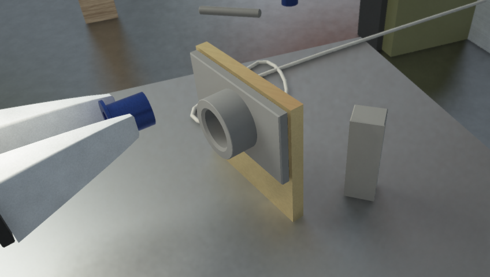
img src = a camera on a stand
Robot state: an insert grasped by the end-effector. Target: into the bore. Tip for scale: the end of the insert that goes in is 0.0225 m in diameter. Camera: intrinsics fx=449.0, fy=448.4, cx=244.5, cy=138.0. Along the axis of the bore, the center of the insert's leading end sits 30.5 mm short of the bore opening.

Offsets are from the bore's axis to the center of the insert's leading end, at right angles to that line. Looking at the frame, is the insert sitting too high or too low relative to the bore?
Too high

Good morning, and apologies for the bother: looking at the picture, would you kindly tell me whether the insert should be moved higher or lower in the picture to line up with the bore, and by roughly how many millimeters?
Lower, by 30 mm

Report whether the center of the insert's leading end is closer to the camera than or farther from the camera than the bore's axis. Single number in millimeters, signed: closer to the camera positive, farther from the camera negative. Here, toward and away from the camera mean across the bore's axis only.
-9

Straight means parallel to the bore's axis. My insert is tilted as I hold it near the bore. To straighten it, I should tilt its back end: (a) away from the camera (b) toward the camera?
b

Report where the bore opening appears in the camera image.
(213, 130)

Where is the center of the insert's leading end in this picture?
(148, 108)

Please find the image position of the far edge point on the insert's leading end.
(145, 110)

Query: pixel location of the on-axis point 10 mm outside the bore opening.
(200, 136)

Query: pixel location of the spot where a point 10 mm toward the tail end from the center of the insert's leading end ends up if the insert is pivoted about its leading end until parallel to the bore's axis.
(133, 114)

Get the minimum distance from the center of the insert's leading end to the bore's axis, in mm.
32
